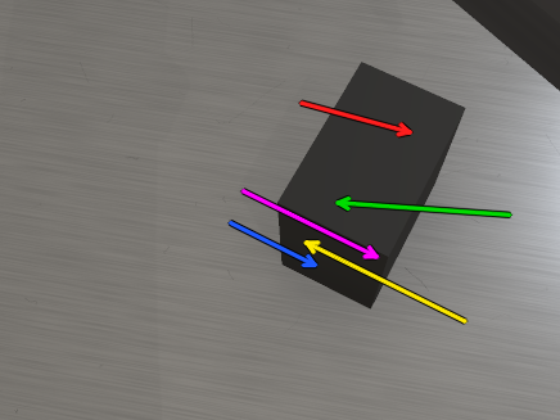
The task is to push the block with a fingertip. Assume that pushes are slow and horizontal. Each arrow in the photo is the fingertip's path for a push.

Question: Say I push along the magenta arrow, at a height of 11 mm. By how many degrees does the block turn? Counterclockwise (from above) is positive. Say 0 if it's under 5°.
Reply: 57
